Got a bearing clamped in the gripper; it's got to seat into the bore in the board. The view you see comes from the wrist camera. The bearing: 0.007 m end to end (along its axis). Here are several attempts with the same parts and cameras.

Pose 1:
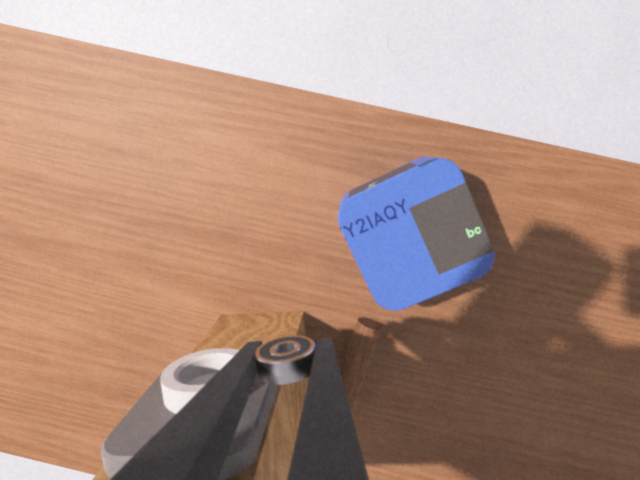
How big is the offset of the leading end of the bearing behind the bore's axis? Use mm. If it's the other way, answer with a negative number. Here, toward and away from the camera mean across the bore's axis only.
-13
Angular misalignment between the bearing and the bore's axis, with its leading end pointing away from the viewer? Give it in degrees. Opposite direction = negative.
-1
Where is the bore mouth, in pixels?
[206, 368]
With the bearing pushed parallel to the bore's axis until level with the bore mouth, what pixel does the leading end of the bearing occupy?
[288, 373]

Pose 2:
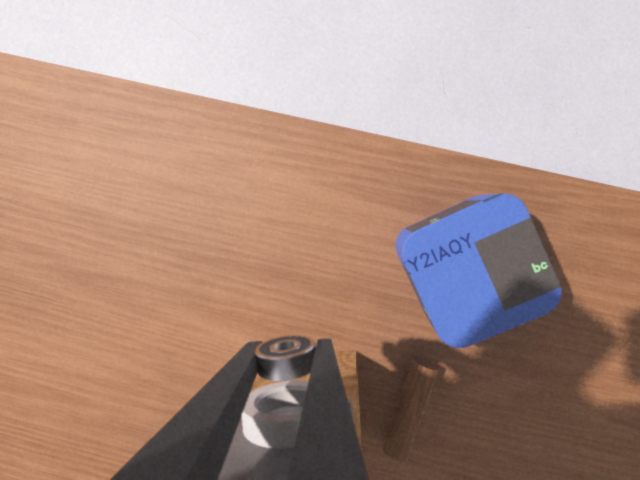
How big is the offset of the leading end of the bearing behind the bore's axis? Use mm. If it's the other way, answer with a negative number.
-2
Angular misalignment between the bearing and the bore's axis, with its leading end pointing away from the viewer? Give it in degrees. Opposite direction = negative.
3
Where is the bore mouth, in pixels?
[287, 399]
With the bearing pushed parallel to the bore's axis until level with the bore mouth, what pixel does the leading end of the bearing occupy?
[290, 402]

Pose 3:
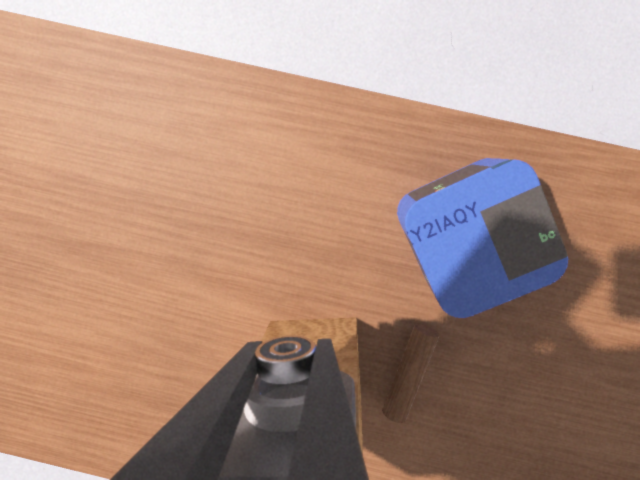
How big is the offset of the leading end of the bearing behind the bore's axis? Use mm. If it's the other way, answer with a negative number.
0
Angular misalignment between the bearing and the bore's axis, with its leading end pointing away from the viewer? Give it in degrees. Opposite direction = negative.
0
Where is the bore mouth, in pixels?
[288, 380]
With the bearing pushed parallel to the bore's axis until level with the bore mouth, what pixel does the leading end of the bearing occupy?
[288, 380]
